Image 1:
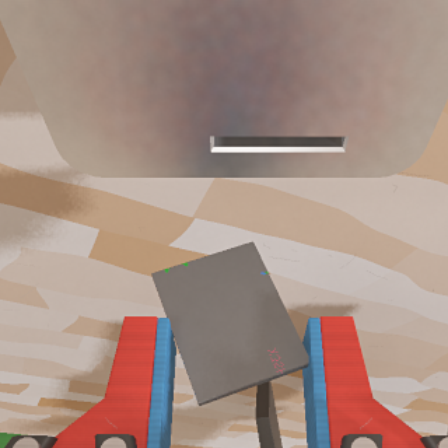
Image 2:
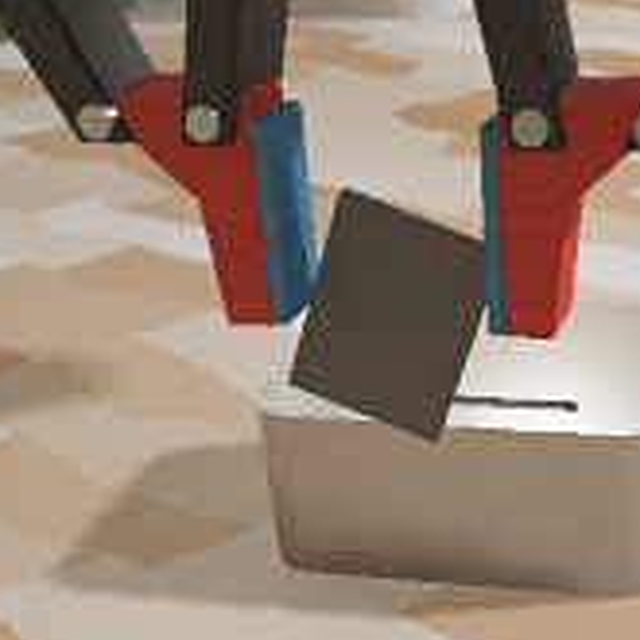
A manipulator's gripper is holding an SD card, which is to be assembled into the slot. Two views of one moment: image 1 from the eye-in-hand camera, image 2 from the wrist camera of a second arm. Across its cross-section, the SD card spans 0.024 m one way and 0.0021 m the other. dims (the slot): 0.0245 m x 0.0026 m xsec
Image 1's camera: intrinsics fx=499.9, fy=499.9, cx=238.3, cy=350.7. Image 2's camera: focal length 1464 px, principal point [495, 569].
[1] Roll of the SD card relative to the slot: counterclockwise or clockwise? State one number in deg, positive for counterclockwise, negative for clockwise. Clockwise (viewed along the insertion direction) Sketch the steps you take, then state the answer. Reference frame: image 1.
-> Across its leading end, its midline runs from [151, 275] to [253, 243]
Matched to the slot, that would run from [151, 275] to [253, 243]
So it's rolled about 0°
Answer: 0

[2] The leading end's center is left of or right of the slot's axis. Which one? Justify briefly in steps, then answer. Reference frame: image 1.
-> Leading end at [203, 259], slot at [278, 144]
Gap along the axis ≈ 9.4 mm
Pushed straight in, it lands at [204, 225]
Its miss has a component of 73.5 px left
Scale that way ≈ 4.78 px/mm
Offset = 73.5 / 4.78 = 15.4 mm
Answer: Left

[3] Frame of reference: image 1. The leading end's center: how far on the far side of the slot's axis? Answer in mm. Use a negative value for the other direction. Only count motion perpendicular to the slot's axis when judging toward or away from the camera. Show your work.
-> Image 1: leading end at [203, 259], slot at [278, 144]
Image 2: leading end at [363, 412], slot at [502, 403]
Let g be the gap along the axis, d the offset away from image 1's camera, and s the offset to the right in image 1
s ≈ -15.4 mm
In image 1 it looks 22.5 mm out along the axis: 0.7 g + 0.71 d + 0.08 s = 22.5
In image 2 it looks -0.2 mm out along the axis: 0.9 g - 0.43 d - 0.11 s = -0.2
Solving: g = 9.4 mm, d = 24.1 mm
Answer: 24.1

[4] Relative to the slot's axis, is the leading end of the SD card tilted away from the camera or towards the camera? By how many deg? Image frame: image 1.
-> Away, 1°

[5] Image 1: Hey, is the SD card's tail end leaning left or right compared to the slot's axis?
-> Right

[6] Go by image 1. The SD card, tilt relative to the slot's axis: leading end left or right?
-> Left
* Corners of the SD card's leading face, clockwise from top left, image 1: [150, 272], [253, 240], [252, 246], [152, 278]
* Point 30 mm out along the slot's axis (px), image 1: [284, 282]
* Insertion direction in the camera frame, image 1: [0.00, -0.92, 0.40]
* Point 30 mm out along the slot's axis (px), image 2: [493, 227]
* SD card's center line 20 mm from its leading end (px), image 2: [399, 295]
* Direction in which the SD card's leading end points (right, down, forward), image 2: [-0.30, 0.77, 0.56]
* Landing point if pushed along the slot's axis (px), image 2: [369, 467]
